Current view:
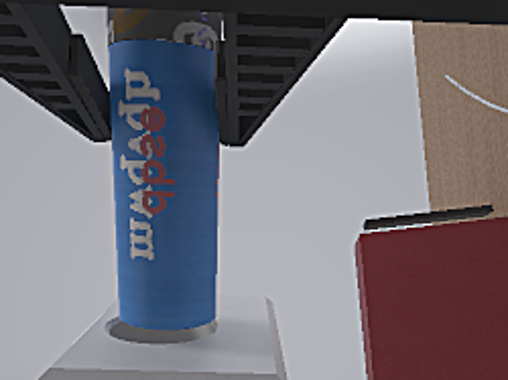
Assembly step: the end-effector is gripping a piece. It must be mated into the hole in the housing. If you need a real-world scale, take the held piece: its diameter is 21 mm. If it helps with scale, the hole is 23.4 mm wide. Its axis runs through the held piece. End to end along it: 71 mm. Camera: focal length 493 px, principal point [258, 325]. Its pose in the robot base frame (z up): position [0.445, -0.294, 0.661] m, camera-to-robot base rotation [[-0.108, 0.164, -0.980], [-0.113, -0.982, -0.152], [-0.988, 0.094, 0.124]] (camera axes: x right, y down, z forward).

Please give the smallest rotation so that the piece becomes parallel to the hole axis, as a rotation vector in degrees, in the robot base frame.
[0, 0, 0]

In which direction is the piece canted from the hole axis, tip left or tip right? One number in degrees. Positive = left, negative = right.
0.4

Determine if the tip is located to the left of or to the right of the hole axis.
right

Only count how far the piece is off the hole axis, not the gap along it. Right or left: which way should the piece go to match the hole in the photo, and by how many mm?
Left, 1.3 mm

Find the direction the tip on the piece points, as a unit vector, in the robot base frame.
[-0.13, -0.98, 0.17]

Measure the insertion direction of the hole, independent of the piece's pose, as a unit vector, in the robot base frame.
[-0.14, -0.98, 0.17]

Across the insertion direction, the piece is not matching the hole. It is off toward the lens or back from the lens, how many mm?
Toward the lens, 2.7 mm.

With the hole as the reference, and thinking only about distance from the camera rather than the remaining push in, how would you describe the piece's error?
Closer to the camera than the target
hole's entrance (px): [162, 325]
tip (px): [168, 316]
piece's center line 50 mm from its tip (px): [165, 64]
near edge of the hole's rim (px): [162, 342]
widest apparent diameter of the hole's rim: 105 px
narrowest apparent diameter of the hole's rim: 32 px
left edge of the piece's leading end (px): [119, 316]
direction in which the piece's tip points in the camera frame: [-0.05, 0.95, 0.30]
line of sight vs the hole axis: 72.3 degrees
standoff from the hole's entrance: 2.8 mm
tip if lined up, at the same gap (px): [162, 313]
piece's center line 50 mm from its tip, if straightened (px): [163, 64]
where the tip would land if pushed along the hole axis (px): [168, 328]
